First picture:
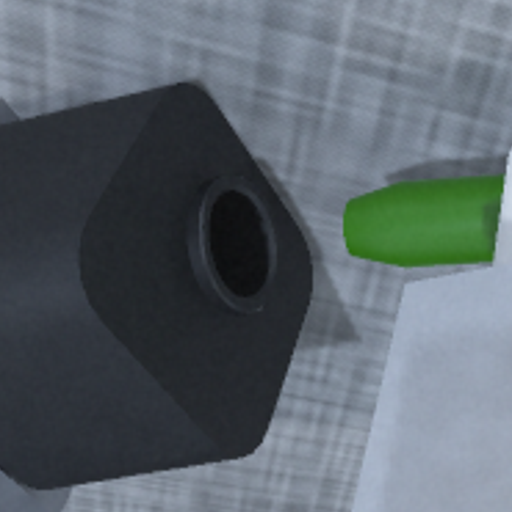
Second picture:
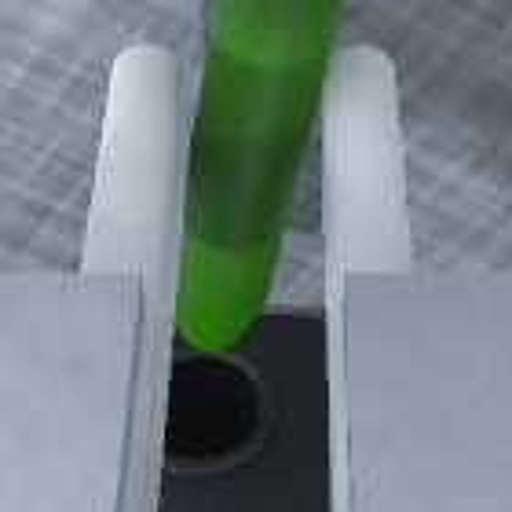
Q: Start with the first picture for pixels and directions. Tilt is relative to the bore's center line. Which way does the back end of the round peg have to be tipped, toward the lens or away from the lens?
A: Toward the lens
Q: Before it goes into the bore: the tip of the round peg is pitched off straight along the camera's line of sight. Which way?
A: Toward the lens
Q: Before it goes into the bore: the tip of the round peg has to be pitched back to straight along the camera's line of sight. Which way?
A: Away from the lens
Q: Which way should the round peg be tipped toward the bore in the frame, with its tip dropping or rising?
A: dropping
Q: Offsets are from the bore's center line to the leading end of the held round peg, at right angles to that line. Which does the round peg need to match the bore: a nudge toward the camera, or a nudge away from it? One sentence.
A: It needs a nudge toward the camera.
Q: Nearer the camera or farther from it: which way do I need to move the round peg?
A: Nearer the camera.
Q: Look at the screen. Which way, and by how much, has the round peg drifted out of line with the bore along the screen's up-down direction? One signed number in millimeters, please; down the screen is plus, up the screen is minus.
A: +1.1 mm
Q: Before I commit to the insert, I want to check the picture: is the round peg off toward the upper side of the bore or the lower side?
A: It's off toward the lower side in the picture.
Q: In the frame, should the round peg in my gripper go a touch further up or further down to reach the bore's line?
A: up
